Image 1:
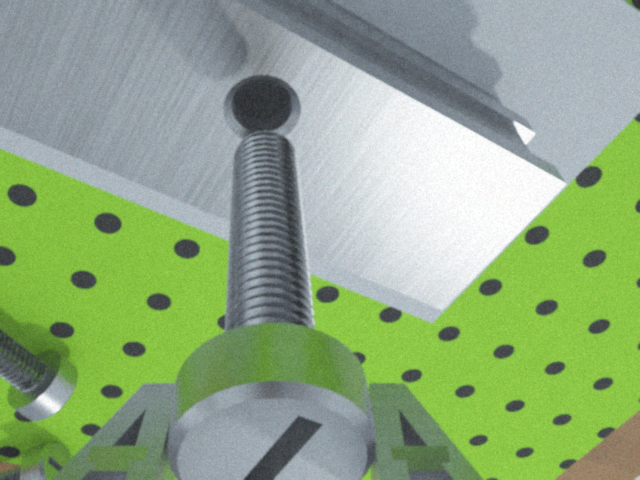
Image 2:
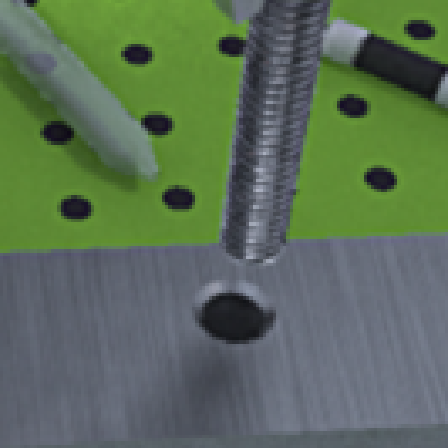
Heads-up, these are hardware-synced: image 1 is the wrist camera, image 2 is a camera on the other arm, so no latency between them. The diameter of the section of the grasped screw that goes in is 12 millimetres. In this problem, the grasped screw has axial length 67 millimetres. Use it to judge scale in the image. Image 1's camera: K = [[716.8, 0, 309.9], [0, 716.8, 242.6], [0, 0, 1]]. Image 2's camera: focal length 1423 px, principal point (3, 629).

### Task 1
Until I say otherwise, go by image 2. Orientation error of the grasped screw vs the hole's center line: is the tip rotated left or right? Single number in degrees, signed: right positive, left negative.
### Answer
4
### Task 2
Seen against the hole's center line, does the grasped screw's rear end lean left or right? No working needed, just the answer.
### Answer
Left
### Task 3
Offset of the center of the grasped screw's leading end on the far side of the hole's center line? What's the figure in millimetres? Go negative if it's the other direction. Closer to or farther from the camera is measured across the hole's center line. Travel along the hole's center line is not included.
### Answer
0.1
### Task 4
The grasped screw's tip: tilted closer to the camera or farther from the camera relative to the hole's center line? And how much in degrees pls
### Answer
Closer, 2°
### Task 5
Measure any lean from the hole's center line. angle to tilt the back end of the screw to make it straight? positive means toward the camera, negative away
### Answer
+2°
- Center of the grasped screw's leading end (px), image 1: (265, 158)
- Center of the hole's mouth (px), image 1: (262, 110)
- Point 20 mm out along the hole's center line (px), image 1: (265, 165)
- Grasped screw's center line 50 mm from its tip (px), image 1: (270, 353)
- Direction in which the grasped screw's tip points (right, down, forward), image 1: [-0.06, -0.59, 0.81]
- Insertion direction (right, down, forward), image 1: [-0.08, -0.64, 0.76]
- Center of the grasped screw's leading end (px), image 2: (251, 244)
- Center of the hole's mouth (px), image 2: (234, 311)
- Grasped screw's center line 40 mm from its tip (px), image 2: (283, 50)
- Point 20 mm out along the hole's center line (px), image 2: (253, 235)
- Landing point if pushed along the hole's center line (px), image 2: (234, 310)
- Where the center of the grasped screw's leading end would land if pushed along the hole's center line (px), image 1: (262, 110)
